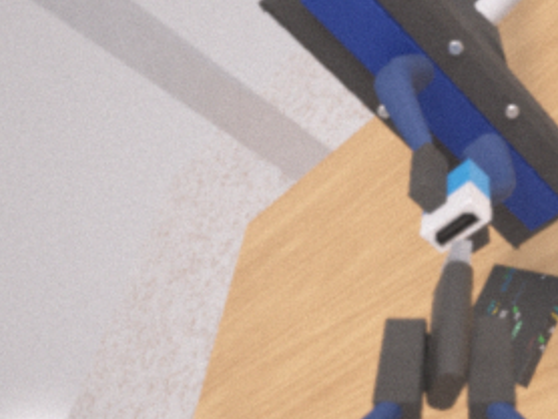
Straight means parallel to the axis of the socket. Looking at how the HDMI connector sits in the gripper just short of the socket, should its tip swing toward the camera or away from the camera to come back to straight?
Its tip should swing 4° away from the camera.

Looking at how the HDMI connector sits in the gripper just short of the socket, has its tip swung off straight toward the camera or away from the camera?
Its tip has swung 4° toward the camera.

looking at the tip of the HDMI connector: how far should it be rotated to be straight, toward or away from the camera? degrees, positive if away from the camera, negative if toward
+4°

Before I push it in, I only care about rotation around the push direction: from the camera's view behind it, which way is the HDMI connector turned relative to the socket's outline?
Counterclockwise

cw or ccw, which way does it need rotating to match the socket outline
cw

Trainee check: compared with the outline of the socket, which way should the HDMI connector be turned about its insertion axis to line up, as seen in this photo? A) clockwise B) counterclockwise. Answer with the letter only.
A
